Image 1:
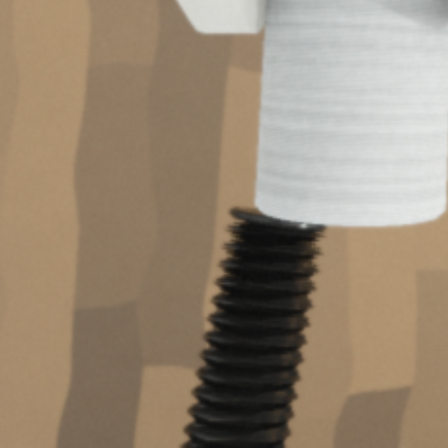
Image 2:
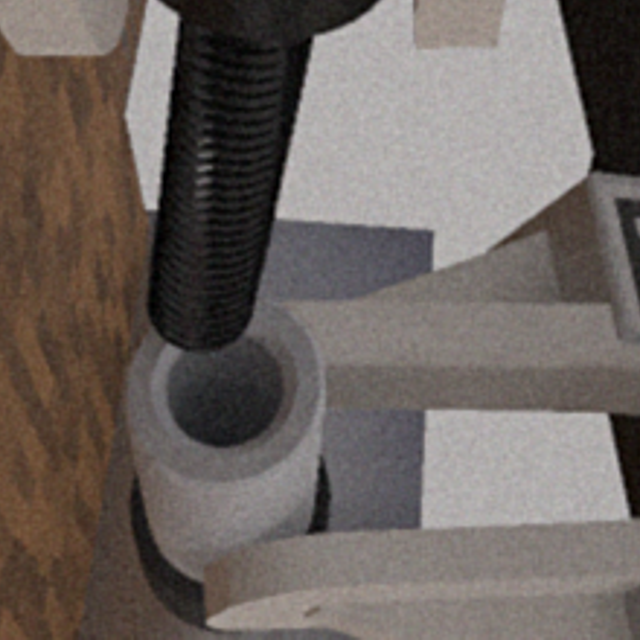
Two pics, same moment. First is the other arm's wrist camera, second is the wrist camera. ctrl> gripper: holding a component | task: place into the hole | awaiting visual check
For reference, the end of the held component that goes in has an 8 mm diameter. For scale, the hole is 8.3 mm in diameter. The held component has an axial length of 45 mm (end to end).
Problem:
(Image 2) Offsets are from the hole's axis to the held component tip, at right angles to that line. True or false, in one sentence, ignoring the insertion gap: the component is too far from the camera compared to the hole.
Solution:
True, it is too far from the camera.
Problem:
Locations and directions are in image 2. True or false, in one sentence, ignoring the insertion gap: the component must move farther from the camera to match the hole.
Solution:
False, it must not move farther from the camera.
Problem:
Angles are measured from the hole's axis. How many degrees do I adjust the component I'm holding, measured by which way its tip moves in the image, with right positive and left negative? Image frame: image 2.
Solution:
7°
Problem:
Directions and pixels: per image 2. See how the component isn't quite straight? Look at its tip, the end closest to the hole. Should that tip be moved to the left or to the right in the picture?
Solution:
Right
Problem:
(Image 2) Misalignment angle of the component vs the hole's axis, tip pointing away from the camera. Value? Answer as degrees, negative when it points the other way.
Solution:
-7
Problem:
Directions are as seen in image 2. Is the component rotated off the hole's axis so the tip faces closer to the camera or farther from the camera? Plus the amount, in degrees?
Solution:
7 deg closer
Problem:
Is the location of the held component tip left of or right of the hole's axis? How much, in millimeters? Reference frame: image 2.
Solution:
1.3 mm left
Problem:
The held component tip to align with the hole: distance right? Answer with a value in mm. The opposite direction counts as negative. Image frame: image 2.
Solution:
1.3
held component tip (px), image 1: (279, 214)
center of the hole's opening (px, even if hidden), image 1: (350, 210)
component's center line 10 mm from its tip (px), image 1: (253, 349)
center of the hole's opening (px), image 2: (224, 384)
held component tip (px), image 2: (200, 306)
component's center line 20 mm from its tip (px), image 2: (227, 144)
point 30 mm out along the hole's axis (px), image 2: (214, 194)
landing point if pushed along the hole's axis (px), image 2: (200, 310)
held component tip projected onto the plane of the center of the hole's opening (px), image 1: (279, 204)
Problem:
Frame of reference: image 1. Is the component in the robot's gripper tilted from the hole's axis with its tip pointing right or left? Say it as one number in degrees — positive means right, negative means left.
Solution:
8
